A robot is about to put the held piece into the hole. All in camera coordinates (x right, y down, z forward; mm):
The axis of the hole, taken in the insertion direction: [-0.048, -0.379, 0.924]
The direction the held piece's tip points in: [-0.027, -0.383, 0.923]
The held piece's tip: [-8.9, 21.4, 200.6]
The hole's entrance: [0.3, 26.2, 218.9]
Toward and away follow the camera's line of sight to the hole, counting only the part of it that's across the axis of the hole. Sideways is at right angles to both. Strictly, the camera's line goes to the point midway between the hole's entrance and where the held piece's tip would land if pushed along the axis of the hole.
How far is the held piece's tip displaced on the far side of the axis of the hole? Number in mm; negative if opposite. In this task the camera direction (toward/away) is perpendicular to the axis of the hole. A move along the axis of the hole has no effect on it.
-11.8
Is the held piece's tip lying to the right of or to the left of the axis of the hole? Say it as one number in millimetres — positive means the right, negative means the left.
-9.4
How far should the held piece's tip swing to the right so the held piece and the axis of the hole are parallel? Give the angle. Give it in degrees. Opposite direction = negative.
-1
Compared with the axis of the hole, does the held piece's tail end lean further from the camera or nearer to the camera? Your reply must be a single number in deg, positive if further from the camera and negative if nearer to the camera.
0
